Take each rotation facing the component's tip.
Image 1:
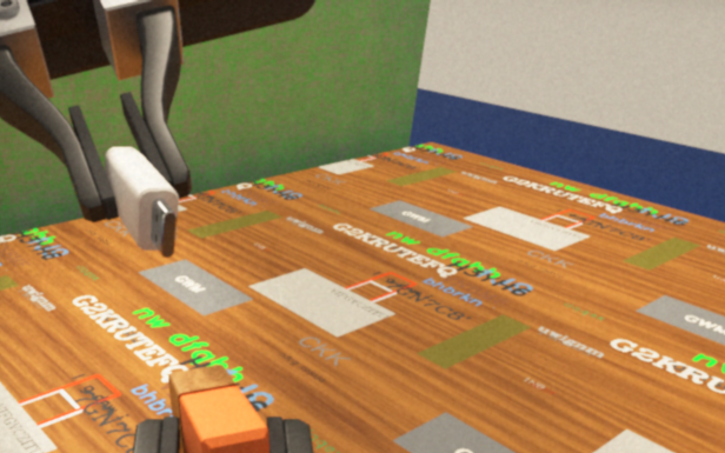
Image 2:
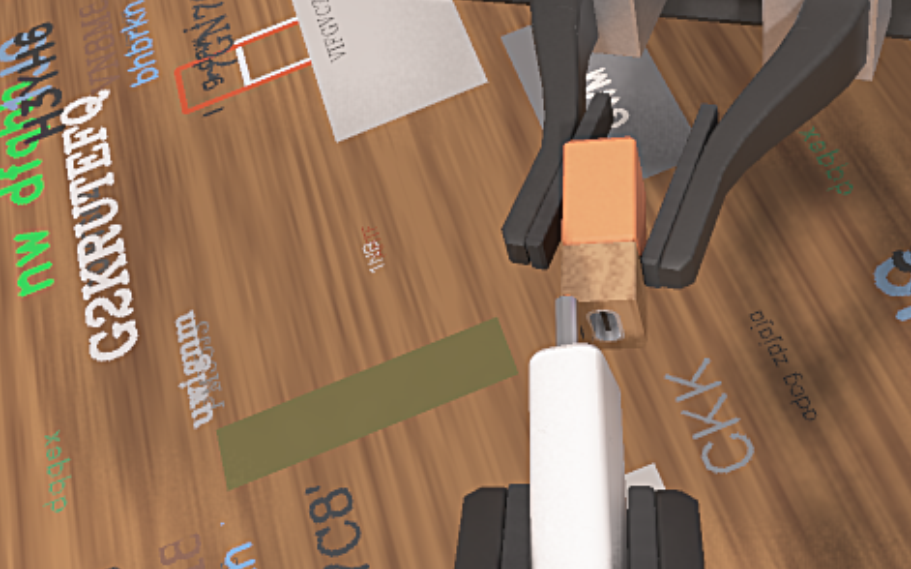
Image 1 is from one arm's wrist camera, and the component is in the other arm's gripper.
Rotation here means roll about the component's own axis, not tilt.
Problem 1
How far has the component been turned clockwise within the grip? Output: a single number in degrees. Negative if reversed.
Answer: 16
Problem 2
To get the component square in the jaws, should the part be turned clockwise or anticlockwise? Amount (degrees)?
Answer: anticlockwise, 16°
